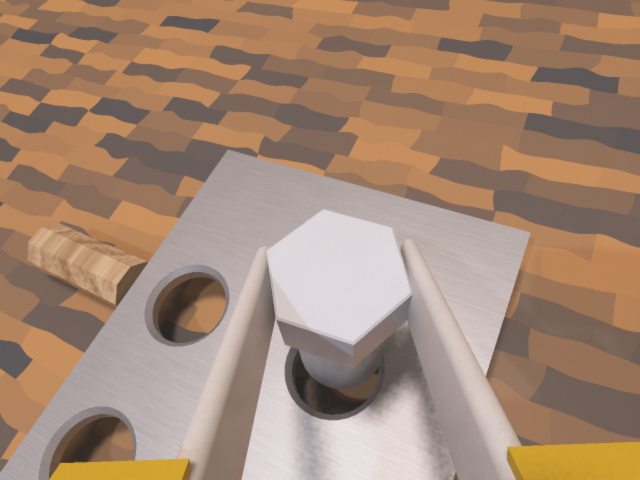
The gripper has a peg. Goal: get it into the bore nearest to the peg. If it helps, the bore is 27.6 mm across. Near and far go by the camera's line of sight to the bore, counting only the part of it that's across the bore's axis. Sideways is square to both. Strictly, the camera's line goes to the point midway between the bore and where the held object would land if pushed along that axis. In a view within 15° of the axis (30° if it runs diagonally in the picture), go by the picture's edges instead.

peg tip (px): (341, 347)
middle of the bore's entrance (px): (333, 367)
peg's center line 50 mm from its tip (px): (337, 274)
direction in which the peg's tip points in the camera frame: [0.05, 0.52, 0.85]
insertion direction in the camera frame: [0.17, 0.52, 0.84]
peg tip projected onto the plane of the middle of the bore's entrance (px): (342, 349)

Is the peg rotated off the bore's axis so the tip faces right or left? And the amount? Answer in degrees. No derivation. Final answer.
left, 6 deg

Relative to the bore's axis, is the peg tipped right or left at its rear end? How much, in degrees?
right, 6 deg

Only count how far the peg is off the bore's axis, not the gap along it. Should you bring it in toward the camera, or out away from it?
In toward the camera

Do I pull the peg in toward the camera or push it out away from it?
Pull it in toward the camera, 4 mm.

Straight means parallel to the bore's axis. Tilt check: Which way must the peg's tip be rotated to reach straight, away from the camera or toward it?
The tip must be rotated 3° toward the camera.

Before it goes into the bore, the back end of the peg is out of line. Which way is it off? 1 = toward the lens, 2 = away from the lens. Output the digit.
1
